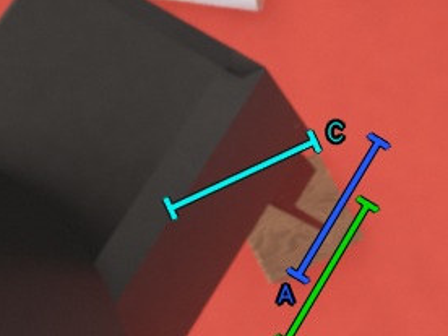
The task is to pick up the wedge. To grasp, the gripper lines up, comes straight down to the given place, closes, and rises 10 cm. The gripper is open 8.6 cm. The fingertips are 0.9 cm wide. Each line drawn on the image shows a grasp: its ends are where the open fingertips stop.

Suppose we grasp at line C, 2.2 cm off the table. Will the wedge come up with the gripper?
No
